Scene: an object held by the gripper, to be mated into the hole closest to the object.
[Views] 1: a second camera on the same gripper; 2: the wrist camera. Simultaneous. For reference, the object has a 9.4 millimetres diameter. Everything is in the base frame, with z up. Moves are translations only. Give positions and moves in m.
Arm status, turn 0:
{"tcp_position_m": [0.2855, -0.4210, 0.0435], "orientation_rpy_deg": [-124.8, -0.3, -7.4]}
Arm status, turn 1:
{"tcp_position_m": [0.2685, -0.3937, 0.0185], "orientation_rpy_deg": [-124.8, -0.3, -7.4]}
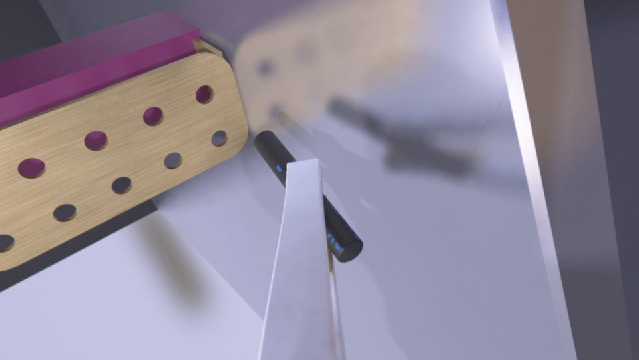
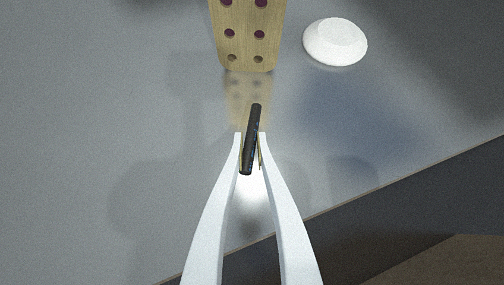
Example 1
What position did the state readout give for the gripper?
[0.2685, -0.3937, 0.0185]

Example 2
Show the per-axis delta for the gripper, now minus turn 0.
[-0.0170, 0.0273, -0.0250]
